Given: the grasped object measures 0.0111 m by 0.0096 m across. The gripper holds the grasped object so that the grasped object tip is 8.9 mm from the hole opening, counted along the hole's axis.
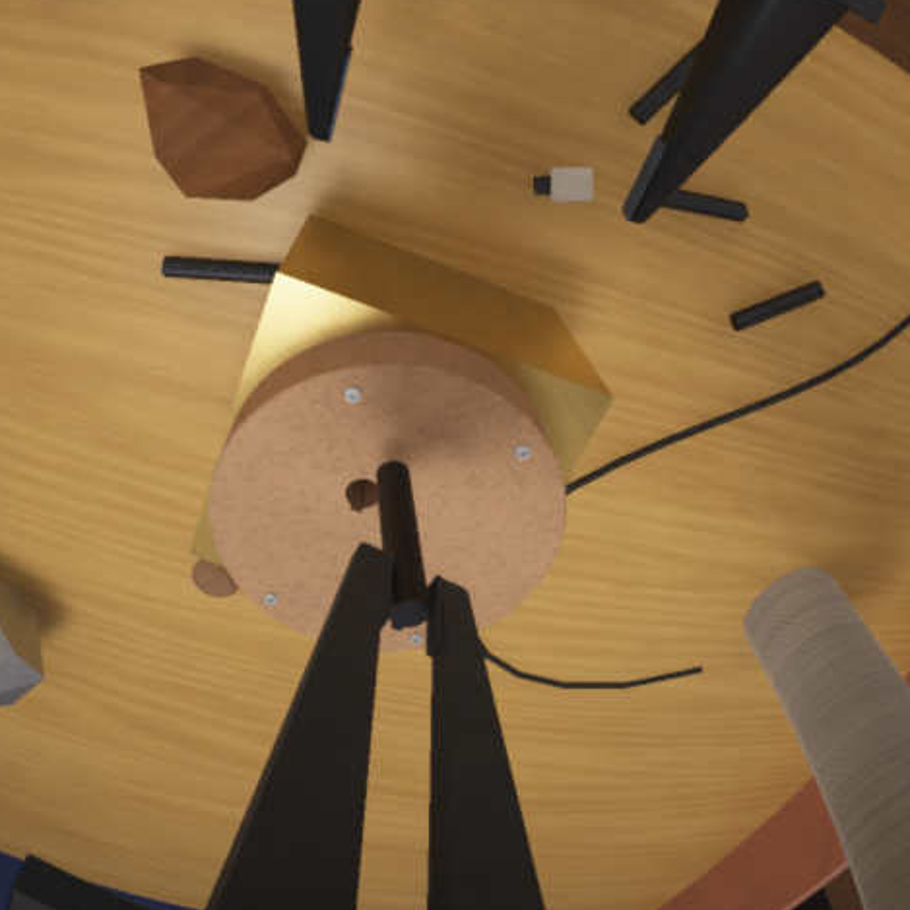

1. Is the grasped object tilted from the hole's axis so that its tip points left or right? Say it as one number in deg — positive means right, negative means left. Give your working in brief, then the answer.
Tip at (392, 473)
50 mm back along its center line: (408, 608)
If it were straight, that would be at (395, 594)
The difference has a component of 14.3 px right
At about 4.49 px/mm, that's 14.3 / 4.49 = 3.2 mm
Its rear end leans asin(3.2 / 50) = 4° that way, so its tip points left
Answer: -4
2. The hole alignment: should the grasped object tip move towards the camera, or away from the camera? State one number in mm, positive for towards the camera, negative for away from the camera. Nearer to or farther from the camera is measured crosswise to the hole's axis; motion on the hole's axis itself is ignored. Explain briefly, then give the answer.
Tip at (392, 473), hole at (363, 493)
Gap along the axis ≈ 8.9 mm
Pushed straight in, it lands at (392, 456)
Its miss has a component of 37.8 px towards the camera
Scale that way ≈ 2.81 px/mm
Offset = 37.8 / 2.81 = 13.5 mm
Answer: -13.5
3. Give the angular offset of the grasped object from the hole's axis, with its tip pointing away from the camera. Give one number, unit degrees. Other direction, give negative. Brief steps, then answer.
Tip at (392, 473)
50 mm back along its center line: (408, 608)
If it were straight, that would be at (395, 594)
The difference has a component of 14.7 px away from the camera
At about 3.19 px/mm, that's 14.7 / 3.19 = 4.6 mm
Its rear end leans asin(4.6 / 50) = 5° that way, so its tip points towards the camera
Answer: -5
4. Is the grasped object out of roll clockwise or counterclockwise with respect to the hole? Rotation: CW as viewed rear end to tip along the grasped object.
Clockwise
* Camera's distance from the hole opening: 20.9 cm
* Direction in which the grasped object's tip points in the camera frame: [-0.10, -0.47, 0.88]
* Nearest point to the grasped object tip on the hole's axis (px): (362, 511)
